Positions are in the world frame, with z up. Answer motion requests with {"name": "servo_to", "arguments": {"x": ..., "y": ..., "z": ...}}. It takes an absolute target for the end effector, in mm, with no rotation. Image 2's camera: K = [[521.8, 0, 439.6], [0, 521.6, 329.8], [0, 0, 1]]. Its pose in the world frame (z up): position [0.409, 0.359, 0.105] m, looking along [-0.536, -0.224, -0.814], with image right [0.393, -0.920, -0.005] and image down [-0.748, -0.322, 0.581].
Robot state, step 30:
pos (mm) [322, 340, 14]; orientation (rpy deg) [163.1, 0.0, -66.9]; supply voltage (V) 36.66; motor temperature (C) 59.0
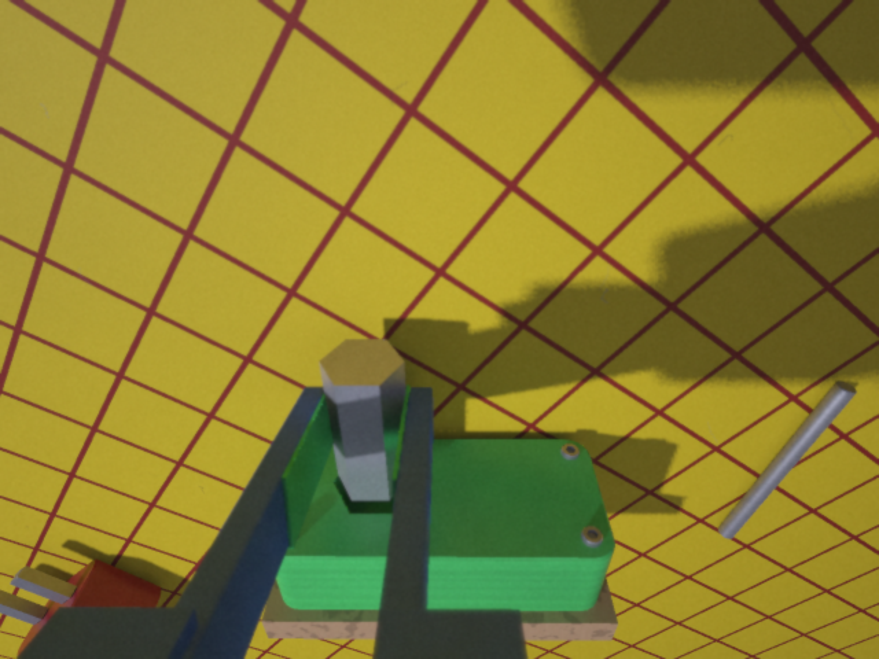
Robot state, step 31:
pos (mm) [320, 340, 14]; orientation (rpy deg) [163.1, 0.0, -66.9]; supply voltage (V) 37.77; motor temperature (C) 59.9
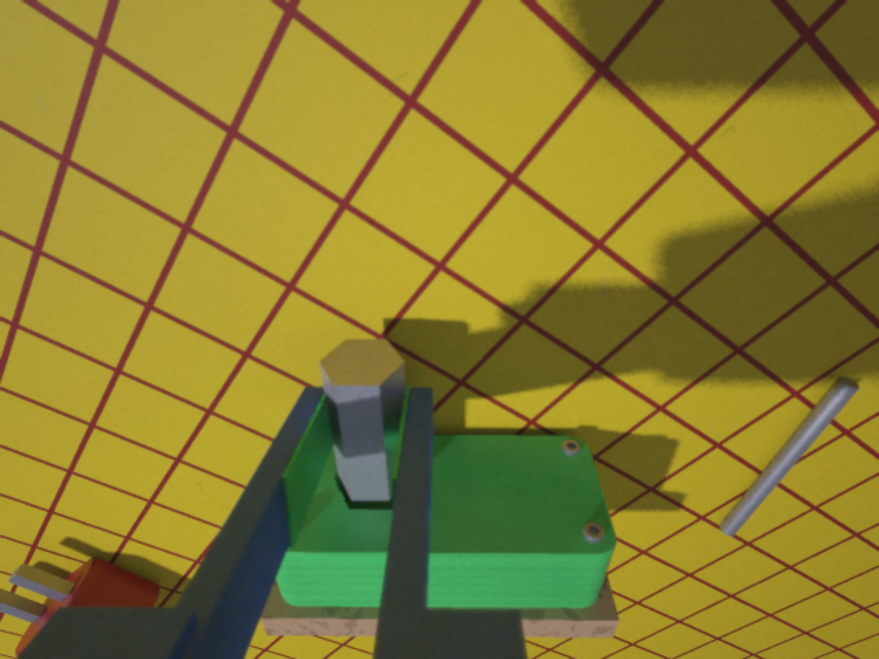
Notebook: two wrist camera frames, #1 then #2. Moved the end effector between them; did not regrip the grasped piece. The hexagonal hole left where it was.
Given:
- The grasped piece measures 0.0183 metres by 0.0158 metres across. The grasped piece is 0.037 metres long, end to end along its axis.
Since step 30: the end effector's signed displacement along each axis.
[-2, 0, 0]

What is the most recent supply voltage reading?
37.77 V
